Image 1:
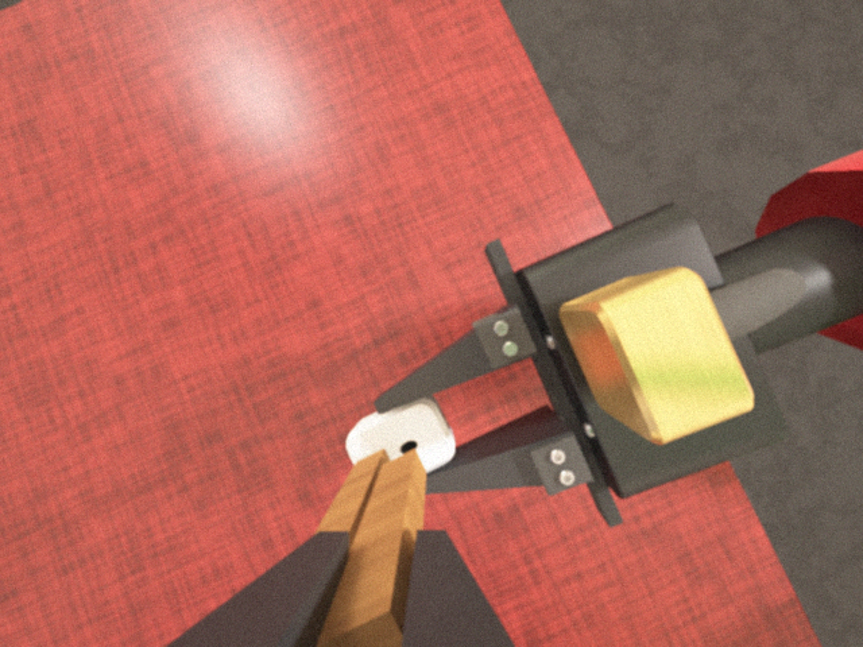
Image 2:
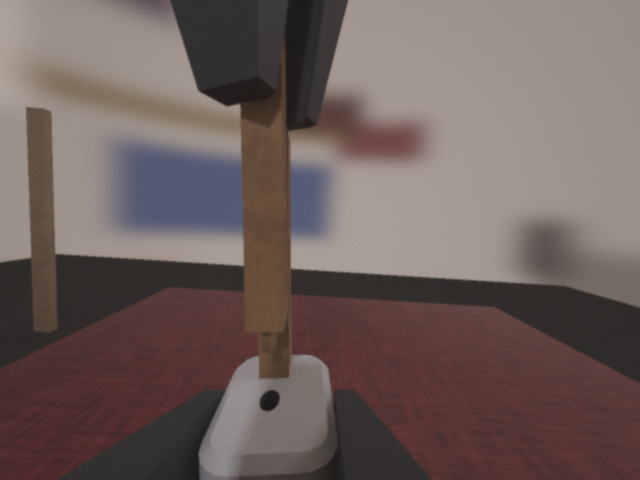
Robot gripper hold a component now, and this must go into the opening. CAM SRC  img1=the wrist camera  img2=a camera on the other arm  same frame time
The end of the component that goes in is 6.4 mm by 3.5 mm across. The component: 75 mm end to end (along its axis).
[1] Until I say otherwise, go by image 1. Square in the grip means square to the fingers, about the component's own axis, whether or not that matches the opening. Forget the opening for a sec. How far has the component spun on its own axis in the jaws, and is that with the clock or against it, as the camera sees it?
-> 26 degrees against the clock
